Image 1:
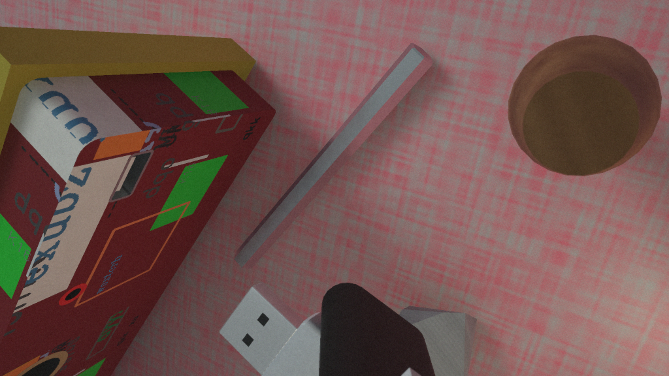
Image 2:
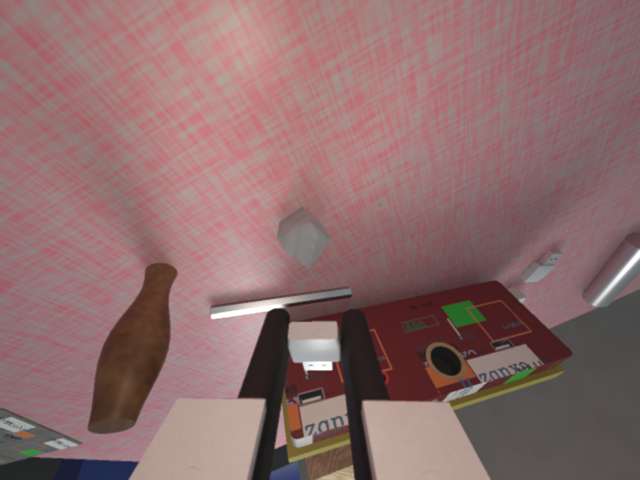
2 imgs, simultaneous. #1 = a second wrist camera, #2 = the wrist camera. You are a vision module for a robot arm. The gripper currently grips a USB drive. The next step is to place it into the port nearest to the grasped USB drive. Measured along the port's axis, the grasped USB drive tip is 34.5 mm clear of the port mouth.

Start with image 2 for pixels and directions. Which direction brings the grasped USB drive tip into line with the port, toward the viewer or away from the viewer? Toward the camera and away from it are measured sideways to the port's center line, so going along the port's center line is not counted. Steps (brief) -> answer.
Image 2: tip at (318,364), port at (311,397)
Image 1: tip at (240,306), port at (131,176)
Let g be the gap along the axis, d the offset away from image 2's camera, and s the offset to the right in image 2
s ≈ 3.1 mm
In image 2 it looks 11.6 mm out along the axis: 0.31 g + 0.95 d - 0.03 s = 11.6
In image 1 it looks 31.9 mm out along the axis: 0.89 g + 0.4 d + 0.23 s = 31.9
Solving: g = 34.6 mm, d = 1.0 mm
Answer: Toward
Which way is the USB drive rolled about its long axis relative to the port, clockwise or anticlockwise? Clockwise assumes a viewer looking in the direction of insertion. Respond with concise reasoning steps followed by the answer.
Across its tip, its midline runs from (304,364) to (332,364)
Matched to the port, that would run from (304,368) to (331,360)
So it's rolled about 14° clockwise
Answer: Clockwise
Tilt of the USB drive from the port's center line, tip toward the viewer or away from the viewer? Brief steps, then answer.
Tip at (318,364)
30 mm back along its center line: (313,331)
If it were straight, that would be at (319,326)
The difference has a component of 5.2 px toward the viewer
At about 2.64 px/mm, that's 5.2 / 2.64 = 2.0 mm
Its rear end leans asin(2.0 / 30) = 4° that way, so its tip points away from the viewer
Answer: Away
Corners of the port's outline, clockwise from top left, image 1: (132,156), (151,151), (130,194), (110,200)
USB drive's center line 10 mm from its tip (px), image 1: (277,342)
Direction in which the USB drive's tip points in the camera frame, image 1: [-0.74, -0.61, 0.26]
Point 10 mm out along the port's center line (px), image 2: (311,389)
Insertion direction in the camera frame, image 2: [-0.02, 0.77, 0.64]
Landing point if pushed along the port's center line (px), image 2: (317,394)
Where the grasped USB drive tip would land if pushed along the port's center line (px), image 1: (127,187)
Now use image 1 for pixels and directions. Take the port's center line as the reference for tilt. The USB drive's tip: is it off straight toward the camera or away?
Away, by 6°.
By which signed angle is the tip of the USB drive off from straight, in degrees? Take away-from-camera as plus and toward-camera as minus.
+6°
